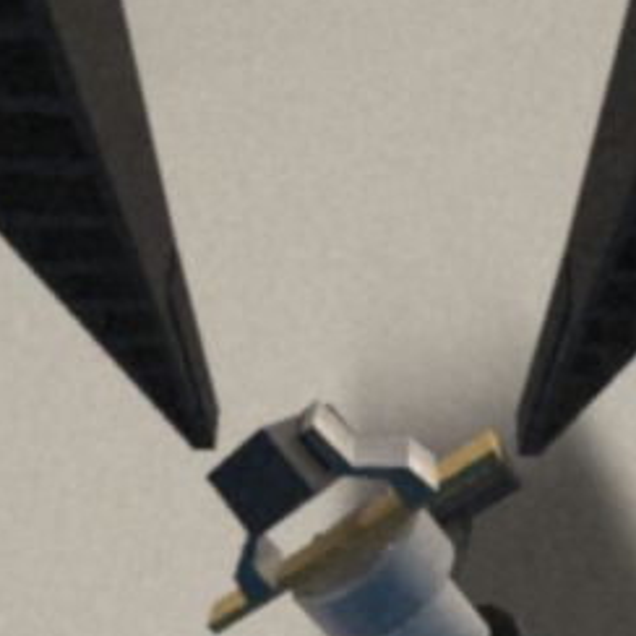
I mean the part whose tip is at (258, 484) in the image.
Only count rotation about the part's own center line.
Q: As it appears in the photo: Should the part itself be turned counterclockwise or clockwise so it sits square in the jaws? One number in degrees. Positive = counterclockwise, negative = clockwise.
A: -6
